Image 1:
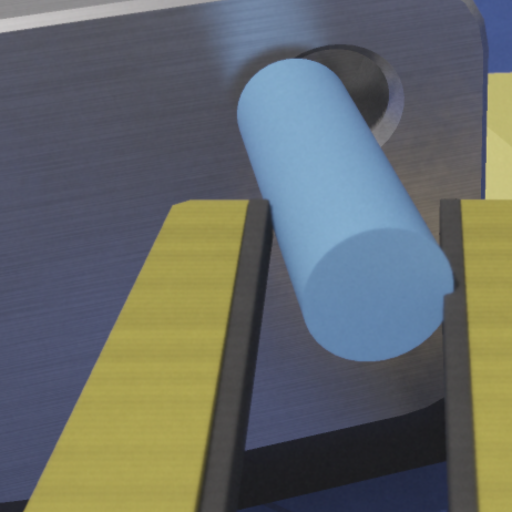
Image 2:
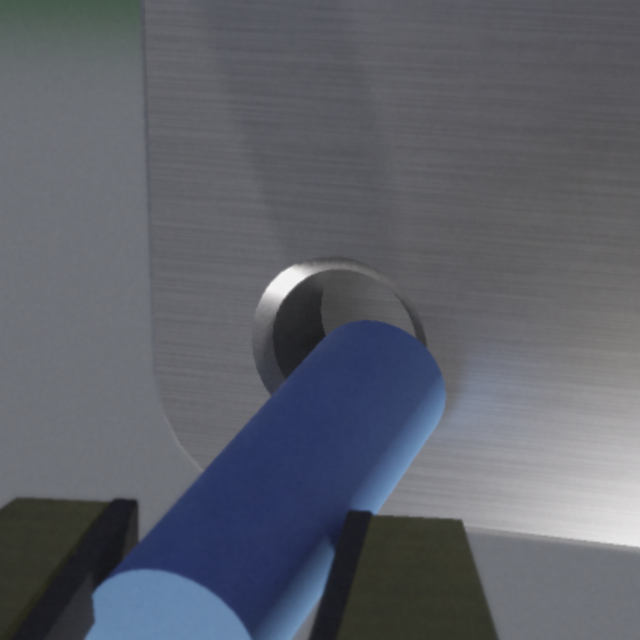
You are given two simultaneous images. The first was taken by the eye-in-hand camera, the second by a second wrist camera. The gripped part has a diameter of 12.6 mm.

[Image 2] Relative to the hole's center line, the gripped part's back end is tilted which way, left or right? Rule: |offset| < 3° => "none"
none
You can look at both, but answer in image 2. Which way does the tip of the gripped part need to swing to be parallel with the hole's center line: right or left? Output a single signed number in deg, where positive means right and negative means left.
-1
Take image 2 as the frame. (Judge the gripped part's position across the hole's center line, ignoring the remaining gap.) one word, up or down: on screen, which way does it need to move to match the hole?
up
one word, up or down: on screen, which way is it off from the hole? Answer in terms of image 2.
down
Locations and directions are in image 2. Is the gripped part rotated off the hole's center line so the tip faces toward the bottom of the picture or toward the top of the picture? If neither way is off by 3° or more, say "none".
up
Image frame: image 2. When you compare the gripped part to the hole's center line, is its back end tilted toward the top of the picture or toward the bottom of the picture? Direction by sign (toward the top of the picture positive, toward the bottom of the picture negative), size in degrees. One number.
-11
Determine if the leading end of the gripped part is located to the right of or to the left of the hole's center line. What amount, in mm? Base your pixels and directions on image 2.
right, 5 mm
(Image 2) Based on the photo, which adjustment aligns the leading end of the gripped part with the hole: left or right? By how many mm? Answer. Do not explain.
left, 5 mm
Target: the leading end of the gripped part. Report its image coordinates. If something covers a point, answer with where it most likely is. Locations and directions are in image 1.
[294, 113]
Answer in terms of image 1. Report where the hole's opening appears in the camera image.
[333, 109]
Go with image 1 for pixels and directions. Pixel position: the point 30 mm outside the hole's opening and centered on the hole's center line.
[397, 281]
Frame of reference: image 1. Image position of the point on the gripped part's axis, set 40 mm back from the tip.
[379, 296]
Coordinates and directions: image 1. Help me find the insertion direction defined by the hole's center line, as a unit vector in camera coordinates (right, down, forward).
[-0.27, -0.64, 0.72]
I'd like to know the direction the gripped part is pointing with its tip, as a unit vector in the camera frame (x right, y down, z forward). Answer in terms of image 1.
[-0.28, -0.48, 0.83]
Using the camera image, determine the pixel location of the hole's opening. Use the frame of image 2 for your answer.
[338, 347]
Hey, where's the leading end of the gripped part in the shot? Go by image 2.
[377, 384]
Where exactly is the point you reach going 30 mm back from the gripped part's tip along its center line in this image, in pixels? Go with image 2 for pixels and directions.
[234, 568]
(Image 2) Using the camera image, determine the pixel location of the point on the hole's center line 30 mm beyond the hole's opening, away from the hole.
[189, 444]
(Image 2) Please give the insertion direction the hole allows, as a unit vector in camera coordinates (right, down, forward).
[0.22, -0.25, 0.94]
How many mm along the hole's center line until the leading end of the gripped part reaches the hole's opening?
3 mm
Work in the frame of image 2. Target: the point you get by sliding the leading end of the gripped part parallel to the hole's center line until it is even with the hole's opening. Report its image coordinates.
[388, 377]
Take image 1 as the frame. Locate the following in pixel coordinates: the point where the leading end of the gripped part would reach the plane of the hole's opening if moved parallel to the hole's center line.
[289, 99]
